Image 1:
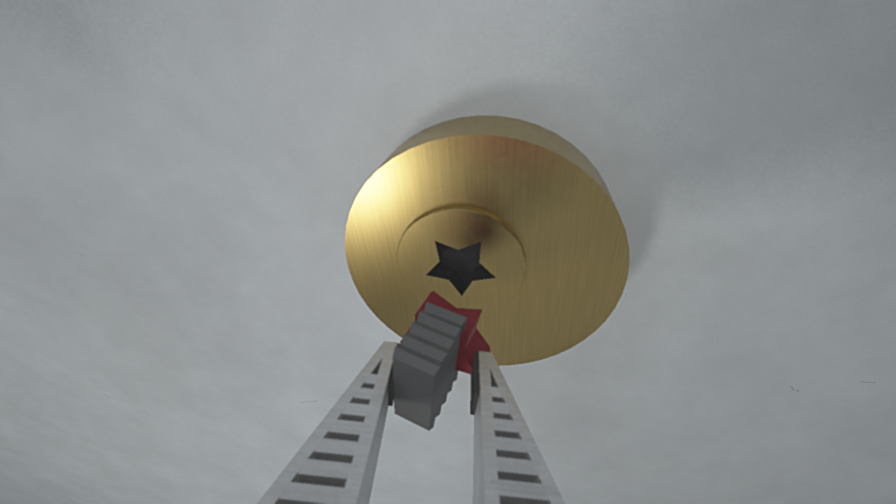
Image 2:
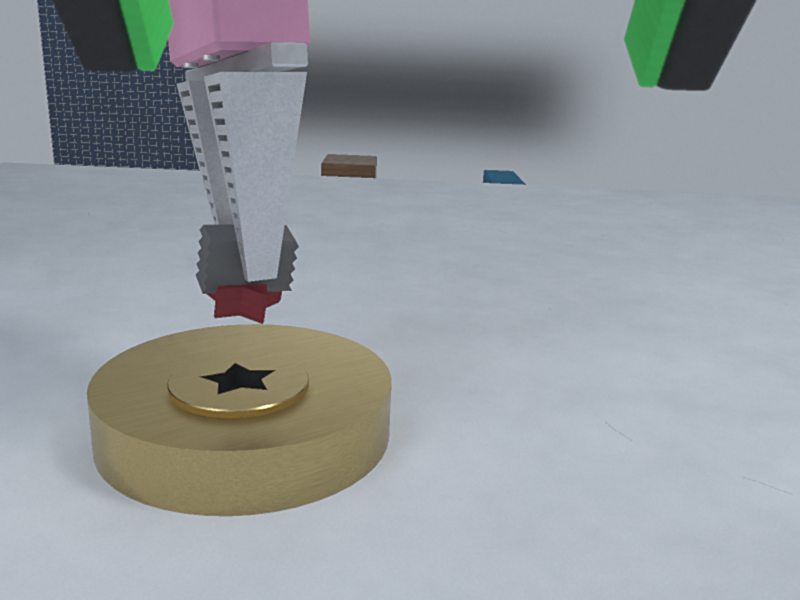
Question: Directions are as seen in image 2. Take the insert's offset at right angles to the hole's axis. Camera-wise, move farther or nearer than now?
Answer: Nearer
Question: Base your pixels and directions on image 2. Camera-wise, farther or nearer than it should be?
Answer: Farther
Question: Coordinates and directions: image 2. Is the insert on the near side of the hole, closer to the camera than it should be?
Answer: No
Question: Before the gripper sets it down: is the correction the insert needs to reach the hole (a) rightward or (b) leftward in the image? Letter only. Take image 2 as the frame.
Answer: b
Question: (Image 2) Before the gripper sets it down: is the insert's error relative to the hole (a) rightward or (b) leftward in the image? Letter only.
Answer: a
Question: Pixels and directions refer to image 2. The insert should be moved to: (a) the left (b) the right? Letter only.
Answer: a
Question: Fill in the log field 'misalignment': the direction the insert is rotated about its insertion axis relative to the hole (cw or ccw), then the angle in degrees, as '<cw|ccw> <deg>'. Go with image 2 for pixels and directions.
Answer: cw 10
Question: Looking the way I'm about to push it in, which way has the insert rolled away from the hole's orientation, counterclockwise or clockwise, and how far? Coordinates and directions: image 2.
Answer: Clockwise, 10°.
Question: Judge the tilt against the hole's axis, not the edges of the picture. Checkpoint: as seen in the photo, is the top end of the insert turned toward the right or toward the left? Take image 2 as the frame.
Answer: right
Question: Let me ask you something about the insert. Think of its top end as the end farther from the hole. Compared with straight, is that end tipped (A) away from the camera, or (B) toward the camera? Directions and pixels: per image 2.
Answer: B
